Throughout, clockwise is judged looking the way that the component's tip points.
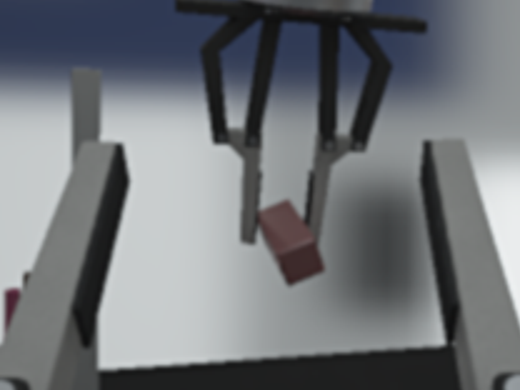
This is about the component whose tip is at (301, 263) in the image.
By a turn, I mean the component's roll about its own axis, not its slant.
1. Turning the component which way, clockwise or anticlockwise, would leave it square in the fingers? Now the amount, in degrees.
anticlockwise, 23.2°
